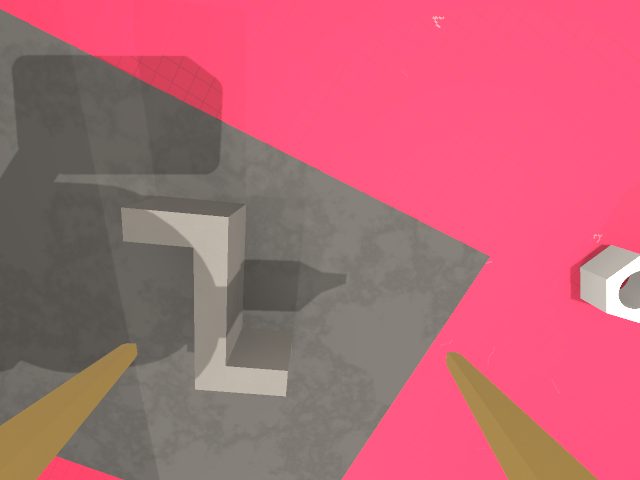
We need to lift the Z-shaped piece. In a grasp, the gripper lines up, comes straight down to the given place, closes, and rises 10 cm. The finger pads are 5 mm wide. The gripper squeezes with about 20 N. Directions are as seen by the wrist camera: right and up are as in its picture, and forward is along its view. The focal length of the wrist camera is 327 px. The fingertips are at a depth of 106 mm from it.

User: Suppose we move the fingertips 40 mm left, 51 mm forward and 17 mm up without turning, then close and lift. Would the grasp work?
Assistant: Yes.

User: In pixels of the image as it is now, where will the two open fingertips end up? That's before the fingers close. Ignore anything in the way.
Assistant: [112, 277] and [321, 283]

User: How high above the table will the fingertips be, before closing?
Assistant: 18 mm

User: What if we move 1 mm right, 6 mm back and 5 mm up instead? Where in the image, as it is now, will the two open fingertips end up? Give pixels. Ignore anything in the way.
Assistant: [129, 340] and [458, 349]

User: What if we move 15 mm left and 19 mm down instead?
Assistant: [90, 407] and [400, 415]

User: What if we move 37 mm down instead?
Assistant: [136, 463] and [446, 470]

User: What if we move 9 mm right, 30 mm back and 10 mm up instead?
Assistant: [100, 347] and [534, 359]

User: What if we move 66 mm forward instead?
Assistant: [207, 307] and [398, 312]

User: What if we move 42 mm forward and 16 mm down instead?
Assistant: [188, 354] and [410, 360]

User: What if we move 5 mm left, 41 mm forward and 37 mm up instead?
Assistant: [175, 236] and [399, 243]

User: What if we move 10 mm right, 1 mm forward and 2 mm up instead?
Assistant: [168, 341] and [474, 349]
